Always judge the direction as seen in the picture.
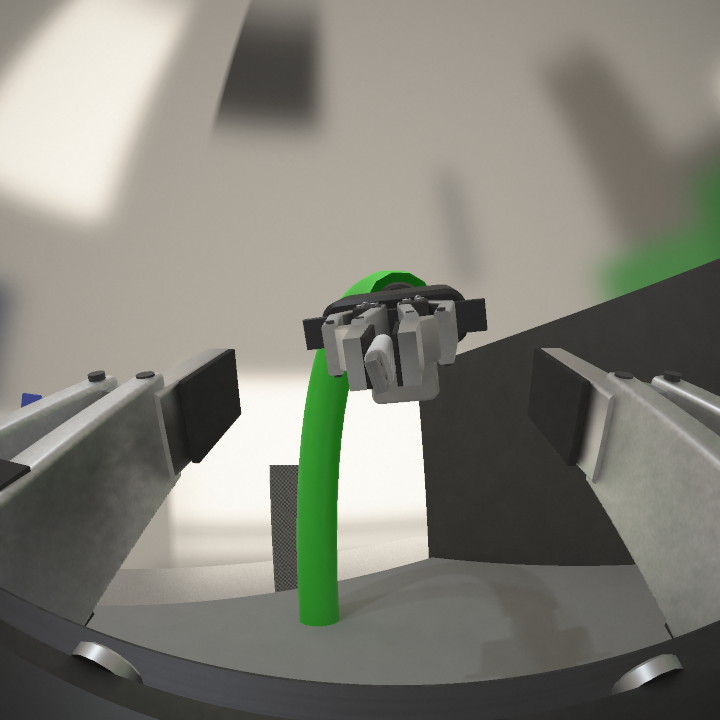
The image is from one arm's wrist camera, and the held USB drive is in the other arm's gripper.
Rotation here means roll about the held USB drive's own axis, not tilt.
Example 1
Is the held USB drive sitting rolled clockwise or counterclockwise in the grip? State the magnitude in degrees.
Counterclockwise, 12.2°
